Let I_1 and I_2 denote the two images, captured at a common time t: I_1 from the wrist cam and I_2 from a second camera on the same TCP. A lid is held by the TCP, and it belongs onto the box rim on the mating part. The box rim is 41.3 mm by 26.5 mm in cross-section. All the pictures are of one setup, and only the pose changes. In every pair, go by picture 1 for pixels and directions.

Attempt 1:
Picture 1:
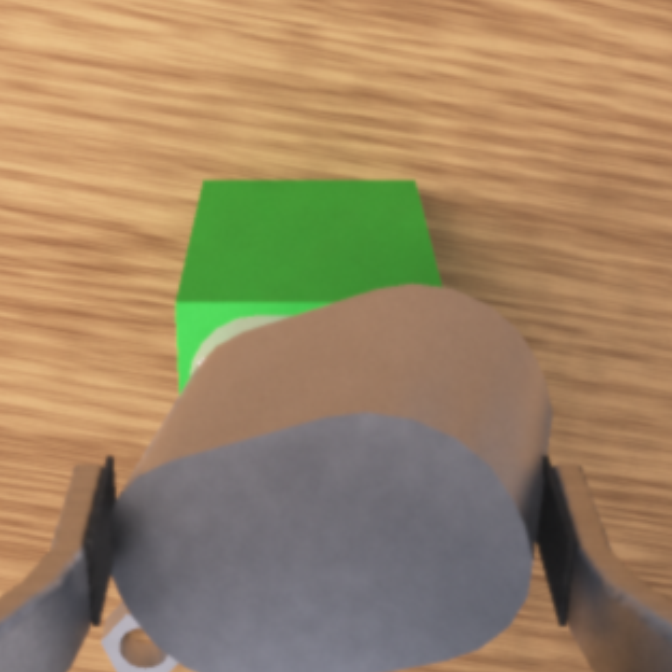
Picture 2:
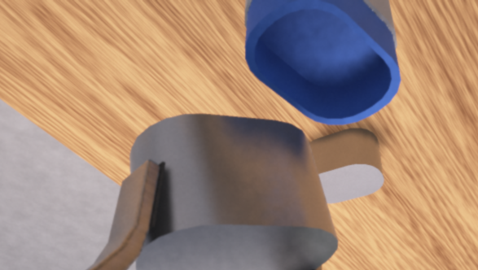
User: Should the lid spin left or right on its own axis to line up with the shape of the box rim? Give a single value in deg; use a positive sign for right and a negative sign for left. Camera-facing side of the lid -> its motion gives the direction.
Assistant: 24

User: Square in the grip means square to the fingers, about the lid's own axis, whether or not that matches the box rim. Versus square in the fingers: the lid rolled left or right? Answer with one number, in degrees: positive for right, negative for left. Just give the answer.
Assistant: -25

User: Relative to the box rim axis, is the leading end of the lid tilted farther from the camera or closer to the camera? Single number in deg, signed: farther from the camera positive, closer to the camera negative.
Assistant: -4

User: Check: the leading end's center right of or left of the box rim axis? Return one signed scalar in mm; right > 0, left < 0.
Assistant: 7.4
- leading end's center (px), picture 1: [362, 419]
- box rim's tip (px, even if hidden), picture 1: [312, 554]

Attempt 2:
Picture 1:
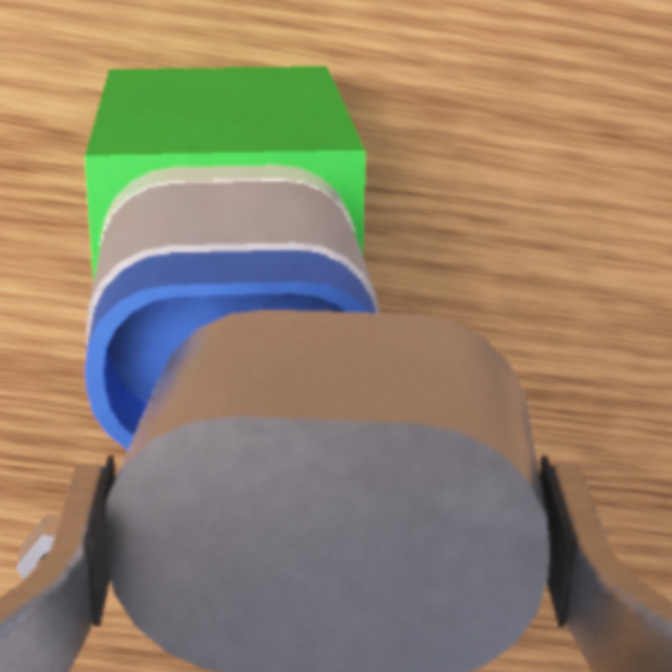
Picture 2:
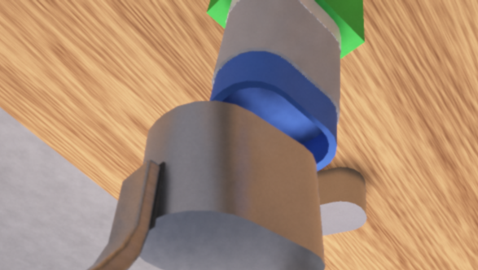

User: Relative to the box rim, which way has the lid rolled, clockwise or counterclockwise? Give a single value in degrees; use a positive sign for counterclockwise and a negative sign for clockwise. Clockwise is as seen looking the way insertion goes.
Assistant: 0

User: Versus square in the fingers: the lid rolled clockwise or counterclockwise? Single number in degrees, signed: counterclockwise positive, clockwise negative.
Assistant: 0

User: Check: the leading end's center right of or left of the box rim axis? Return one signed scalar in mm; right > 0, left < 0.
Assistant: 12.0
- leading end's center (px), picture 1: [338, 429]
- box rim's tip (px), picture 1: [237, 374]

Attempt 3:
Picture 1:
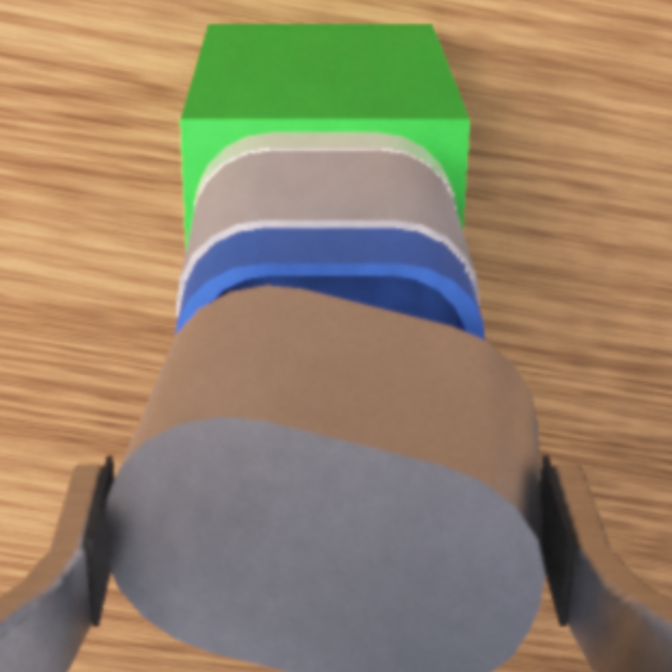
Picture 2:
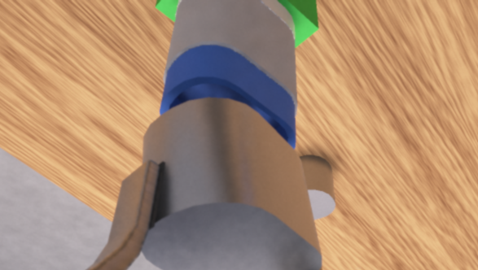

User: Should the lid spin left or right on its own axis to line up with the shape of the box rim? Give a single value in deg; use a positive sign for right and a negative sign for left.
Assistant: -12

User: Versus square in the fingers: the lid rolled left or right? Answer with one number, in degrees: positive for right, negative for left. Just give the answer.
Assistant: 12

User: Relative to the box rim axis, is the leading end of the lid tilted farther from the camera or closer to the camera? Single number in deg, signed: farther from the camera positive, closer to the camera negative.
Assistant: -3

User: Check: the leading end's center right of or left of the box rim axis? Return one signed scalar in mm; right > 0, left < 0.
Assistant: 1.8
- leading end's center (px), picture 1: [346, 416]
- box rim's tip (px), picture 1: [329, 356]

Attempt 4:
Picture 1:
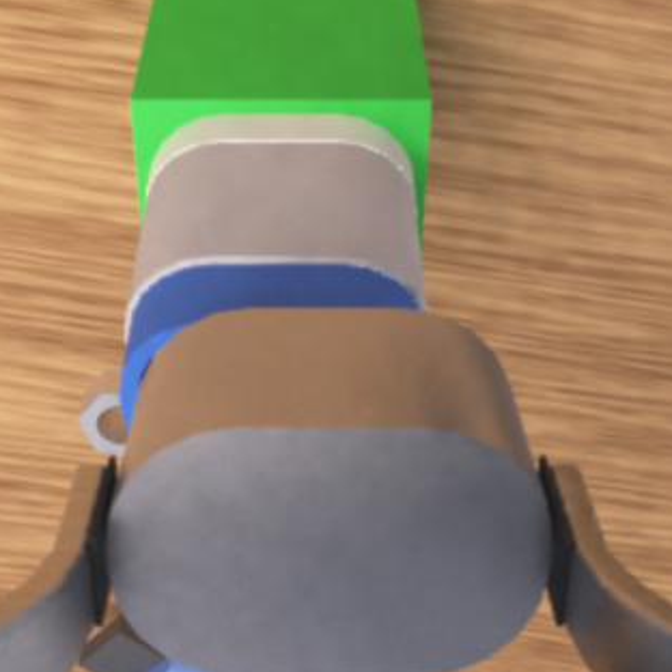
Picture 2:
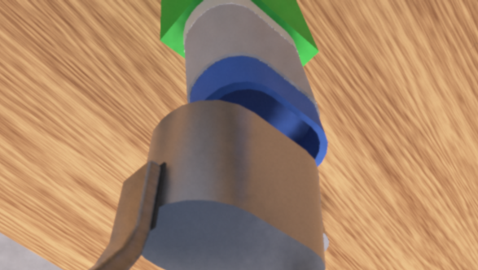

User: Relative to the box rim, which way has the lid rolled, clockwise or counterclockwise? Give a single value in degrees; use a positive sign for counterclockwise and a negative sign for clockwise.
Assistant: 0

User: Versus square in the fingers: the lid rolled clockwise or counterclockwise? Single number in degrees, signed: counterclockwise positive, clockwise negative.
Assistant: 0

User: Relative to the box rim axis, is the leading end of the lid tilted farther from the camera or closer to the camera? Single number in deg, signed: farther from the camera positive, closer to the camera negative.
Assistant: 12

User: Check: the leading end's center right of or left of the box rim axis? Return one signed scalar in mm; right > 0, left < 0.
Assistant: 6.4
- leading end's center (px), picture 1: [324, 424]
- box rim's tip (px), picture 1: [275, 402]

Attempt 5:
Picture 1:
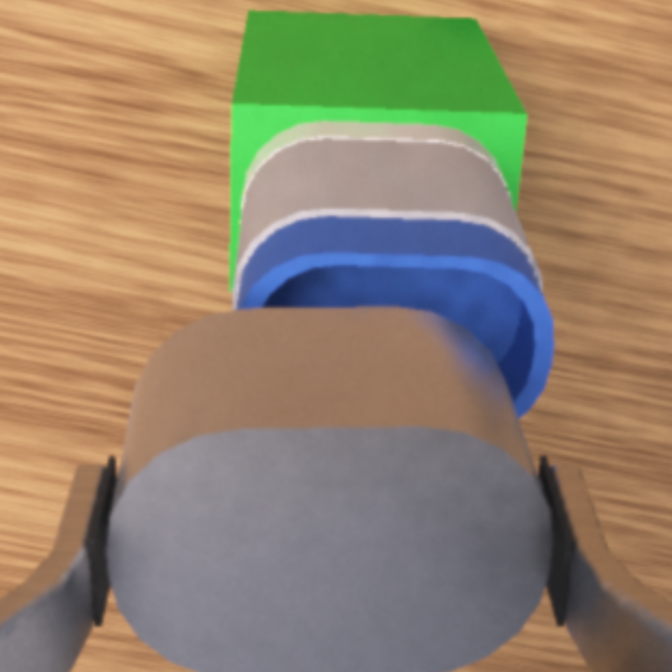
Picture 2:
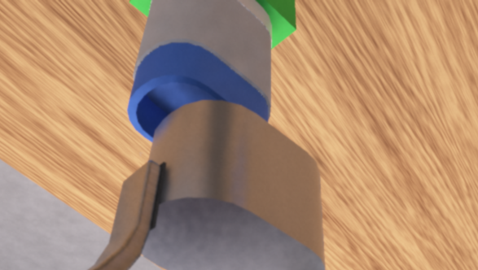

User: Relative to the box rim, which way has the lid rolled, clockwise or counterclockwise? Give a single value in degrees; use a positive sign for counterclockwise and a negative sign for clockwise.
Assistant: 2

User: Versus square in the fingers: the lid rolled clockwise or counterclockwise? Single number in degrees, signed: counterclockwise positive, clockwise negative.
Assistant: 0

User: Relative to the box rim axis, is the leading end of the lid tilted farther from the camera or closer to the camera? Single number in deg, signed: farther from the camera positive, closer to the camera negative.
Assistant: 0

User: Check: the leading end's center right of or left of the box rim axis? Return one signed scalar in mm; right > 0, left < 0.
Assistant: -10.0
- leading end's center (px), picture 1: [320, 423]
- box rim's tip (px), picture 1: [393, 350]
